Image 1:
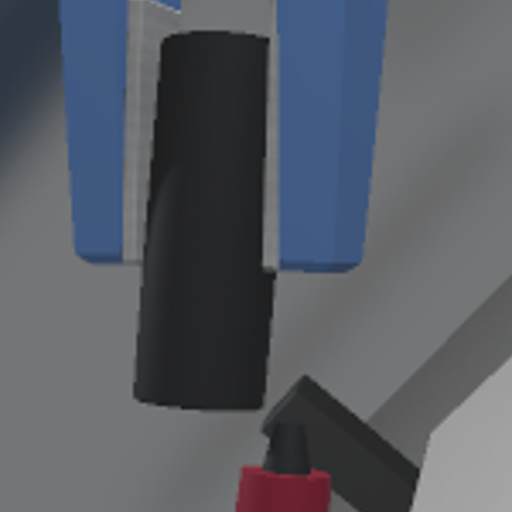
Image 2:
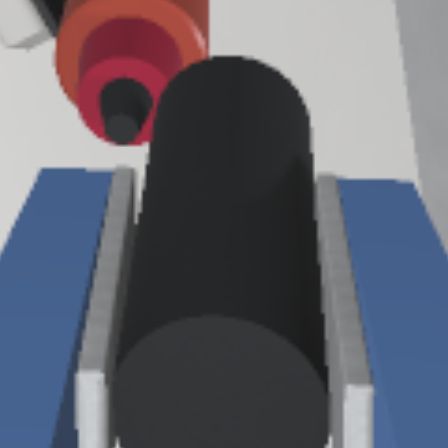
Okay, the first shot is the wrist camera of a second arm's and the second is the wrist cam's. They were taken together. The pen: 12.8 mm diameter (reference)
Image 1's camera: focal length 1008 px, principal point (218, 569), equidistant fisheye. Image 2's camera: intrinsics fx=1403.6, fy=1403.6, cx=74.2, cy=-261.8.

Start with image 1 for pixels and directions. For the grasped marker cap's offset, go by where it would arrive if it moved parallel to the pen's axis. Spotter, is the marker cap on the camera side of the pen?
No
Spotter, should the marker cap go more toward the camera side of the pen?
Yes
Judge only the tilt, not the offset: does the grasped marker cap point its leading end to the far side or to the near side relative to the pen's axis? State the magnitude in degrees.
3 degrees to the far side
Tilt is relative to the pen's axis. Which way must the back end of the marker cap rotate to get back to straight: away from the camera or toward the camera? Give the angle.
Away from the camera, 3°
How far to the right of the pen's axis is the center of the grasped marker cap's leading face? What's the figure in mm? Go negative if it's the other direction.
-11.9
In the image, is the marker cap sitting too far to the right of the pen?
No
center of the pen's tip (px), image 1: (290, 422)
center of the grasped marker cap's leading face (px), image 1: (198, 402)
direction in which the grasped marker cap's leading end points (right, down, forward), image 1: [-0.08, 0.96, 0.27]
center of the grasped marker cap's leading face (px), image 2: (231, 126)
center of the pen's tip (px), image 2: (121, 130)
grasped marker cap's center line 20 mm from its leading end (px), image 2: (227, 225)
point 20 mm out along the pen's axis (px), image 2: (107, 235)
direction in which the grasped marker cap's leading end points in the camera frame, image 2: [0.13, -0.21, 0.97]
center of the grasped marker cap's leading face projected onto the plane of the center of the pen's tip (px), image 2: (231, 119)
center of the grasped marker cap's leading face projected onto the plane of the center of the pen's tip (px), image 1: (197, 413)
